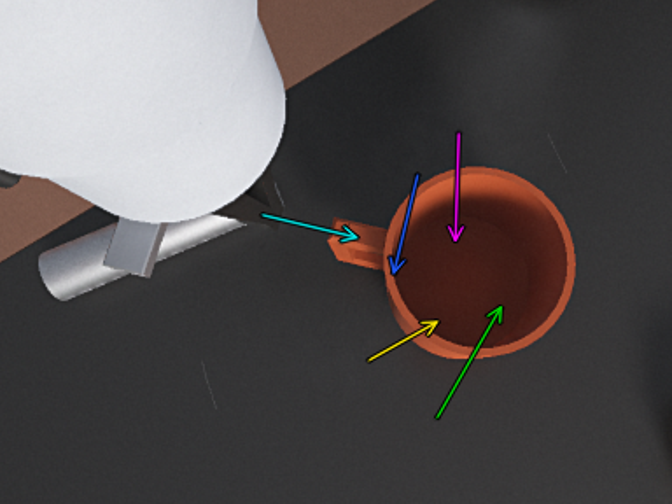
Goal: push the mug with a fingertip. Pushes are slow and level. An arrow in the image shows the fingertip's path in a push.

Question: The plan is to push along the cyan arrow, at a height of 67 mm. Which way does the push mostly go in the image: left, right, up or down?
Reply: right

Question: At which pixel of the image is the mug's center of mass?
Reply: (456, 271)

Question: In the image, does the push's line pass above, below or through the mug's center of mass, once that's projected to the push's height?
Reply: Through it

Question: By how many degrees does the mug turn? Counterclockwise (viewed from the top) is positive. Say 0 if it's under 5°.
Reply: 0
